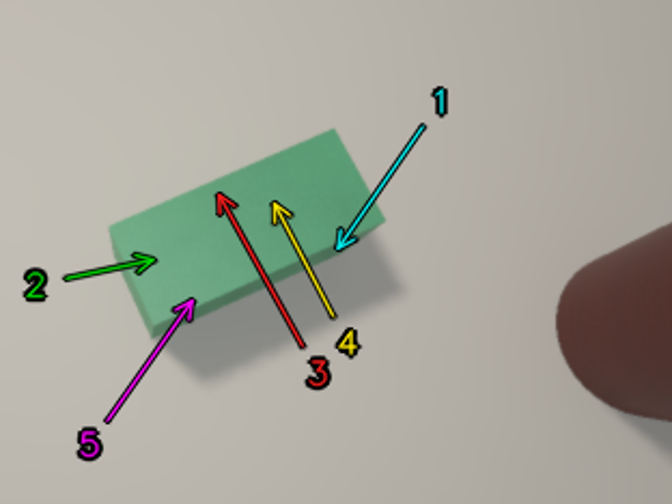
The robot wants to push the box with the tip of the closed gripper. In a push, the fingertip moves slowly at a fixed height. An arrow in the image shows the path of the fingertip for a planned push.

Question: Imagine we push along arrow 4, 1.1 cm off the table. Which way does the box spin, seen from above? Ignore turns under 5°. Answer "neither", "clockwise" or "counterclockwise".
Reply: counterclockwise
